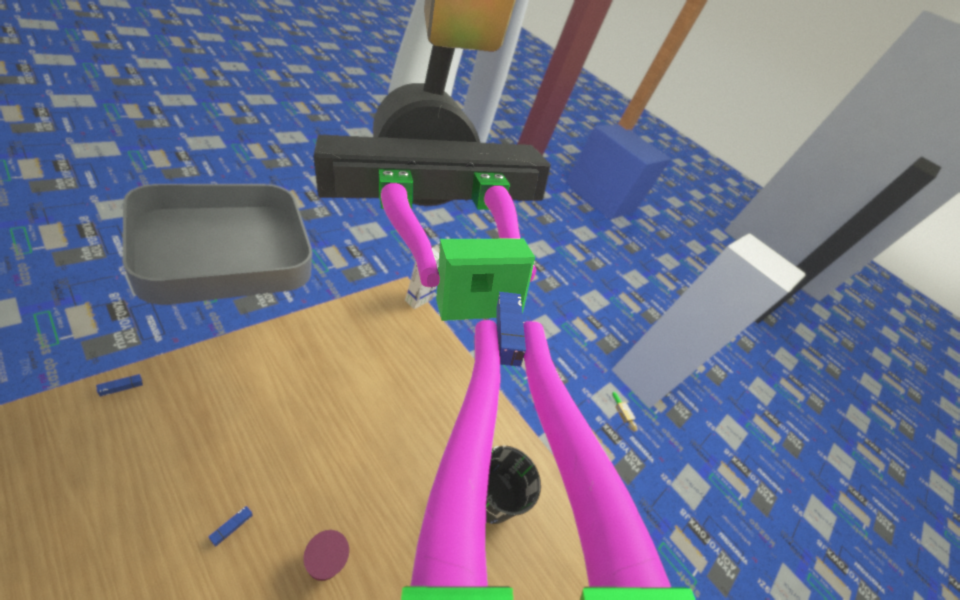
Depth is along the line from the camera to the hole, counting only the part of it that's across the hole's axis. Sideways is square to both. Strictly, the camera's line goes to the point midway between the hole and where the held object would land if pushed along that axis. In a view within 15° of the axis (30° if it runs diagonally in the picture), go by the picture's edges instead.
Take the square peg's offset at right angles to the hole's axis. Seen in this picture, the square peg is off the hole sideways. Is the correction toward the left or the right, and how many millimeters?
Toward the left, 6 mm
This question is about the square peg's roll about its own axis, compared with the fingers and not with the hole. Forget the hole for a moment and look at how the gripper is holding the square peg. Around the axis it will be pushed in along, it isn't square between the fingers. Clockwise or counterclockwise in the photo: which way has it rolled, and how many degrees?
clockwise, 6 degrees
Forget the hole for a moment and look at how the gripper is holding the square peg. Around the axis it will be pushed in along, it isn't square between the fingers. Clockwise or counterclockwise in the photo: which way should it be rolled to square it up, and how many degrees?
counterclockwise, 6 degrees
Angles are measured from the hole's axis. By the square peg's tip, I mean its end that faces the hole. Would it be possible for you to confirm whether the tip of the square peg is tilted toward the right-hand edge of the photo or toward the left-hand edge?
It is tilted toward the right-hand edge.
